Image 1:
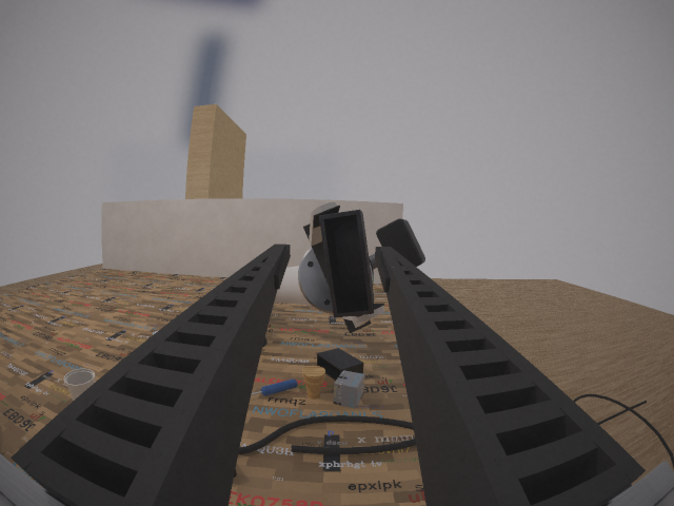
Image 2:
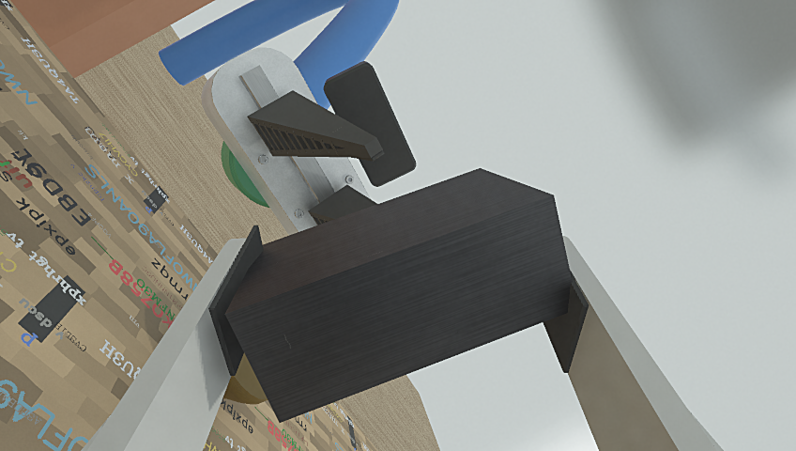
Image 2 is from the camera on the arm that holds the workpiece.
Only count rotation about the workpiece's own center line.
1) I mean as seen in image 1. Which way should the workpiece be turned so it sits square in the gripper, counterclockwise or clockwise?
counterclockwise

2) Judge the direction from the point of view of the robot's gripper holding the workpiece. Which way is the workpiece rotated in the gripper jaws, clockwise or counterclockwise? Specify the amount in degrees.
17 deg counterclockwise

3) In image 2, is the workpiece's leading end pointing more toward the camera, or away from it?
away

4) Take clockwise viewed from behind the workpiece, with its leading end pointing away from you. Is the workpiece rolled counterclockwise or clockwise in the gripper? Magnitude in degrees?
17 deg counterclockwise

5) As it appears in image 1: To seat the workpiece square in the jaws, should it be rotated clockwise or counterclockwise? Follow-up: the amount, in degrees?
17 deg counterclockwise
